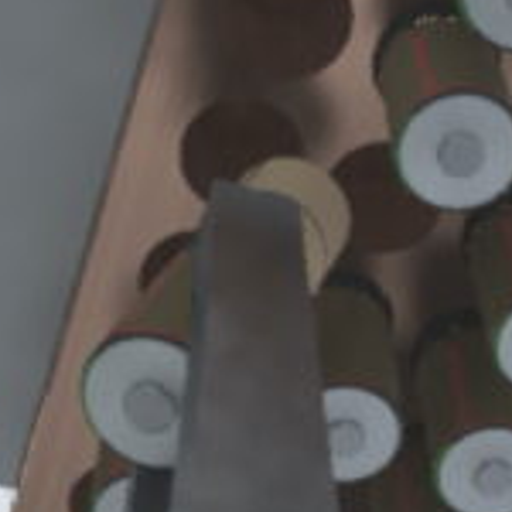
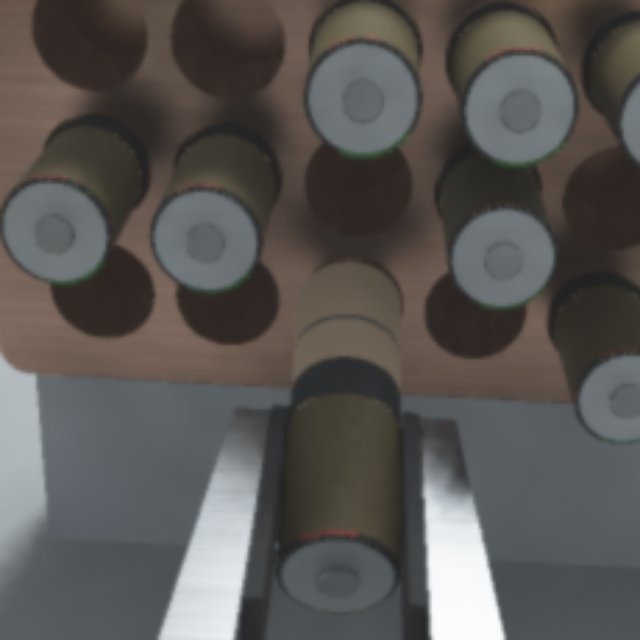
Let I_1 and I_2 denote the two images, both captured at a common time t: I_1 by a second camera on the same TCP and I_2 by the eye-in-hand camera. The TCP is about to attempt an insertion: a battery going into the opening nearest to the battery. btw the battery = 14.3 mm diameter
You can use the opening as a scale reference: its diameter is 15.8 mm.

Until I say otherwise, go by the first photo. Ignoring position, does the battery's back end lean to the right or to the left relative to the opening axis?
Left
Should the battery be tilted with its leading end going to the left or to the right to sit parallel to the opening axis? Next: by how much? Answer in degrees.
Left, 16°
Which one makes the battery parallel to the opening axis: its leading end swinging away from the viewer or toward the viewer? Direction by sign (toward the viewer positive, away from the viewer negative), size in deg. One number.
5
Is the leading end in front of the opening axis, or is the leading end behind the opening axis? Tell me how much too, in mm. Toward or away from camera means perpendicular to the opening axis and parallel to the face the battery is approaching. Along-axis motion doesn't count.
Behind, 1.6 mm
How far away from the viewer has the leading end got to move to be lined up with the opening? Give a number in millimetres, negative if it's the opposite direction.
-1.6
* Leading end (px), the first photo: (291, 214)
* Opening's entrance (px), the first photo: (241, 156)
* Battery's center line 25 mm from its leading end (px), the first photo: (230, 296)
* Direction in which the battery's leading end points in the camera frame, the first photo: [0.26, -0.41, 0.87]
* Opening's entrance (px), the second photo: (352, 305)
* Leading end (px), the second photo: (349, 301)
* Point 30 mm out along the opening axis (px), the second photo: (347, 393)
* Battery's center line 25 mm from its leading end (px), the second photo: (344, 425)
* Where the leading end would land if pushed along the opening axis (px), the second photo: (351, 266)
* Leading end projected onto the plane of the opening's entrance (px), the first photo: (289, 168)
